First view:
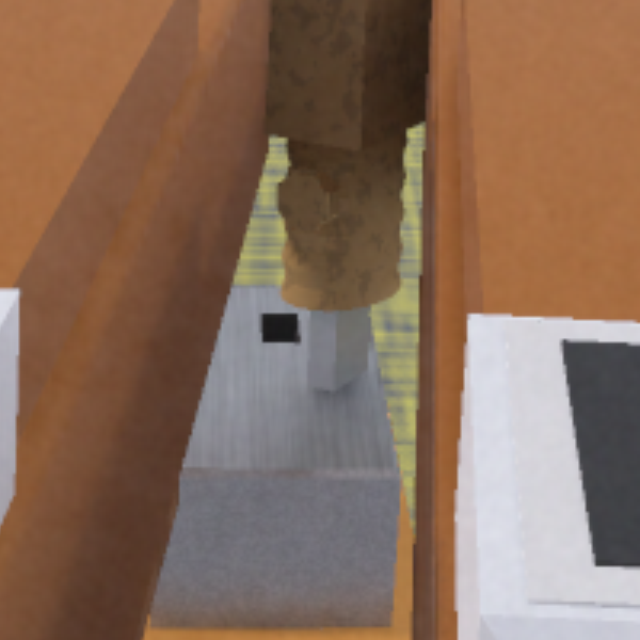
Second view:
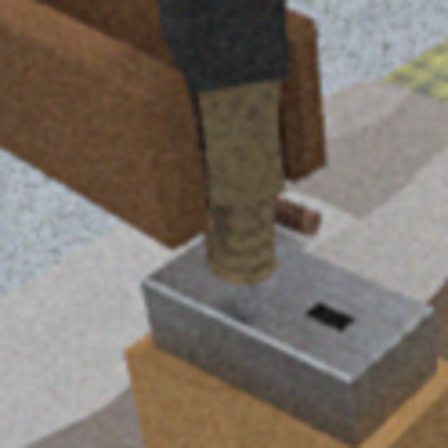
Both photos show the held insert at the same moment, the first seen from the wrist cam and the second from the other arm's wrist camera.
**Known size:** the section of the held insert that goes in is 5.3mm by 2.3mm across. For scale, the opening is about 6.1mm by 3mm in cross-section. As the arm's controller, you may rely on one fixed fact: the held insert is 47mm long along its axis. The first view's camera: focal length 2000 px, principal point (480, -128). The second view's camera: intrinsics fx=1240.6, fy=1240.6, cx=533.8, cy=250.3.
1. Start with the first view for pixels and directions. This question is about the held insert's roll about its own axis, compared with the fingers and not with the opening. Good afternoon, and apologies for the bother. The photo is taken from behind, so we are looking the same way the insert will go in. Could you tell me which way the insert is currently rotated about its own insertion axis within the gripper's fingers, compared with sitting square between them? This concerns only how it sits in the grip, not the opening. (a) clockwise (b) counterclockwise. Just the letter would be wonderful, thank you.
a
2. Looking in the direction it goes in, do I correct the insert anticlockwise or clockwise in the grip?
anticlockwise
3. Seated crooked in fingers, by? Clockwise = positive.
+26°
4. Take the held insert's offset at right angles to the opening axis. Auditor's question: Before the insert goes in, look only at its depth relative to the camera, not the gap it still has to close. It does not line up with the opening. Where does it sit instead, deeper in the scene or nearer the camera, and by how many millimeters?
Nearer the camera, 10 mm
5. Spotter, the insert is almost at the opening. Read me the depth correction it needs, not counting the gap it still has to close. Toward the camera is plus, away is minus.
-10 mm
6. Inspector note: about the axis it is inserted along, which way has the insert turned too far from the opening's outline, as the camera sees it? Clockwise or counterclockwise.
clockwise
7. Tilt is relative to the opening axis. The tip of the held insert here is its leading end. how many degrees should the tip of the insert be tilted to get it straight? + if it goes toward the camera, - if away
-3°
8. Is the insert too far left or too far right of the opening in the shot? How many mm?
Right, 5 mm
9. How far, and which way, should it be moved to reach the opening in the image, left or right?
5 mm left
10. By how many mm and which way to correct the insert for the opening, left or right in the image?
5 mm left
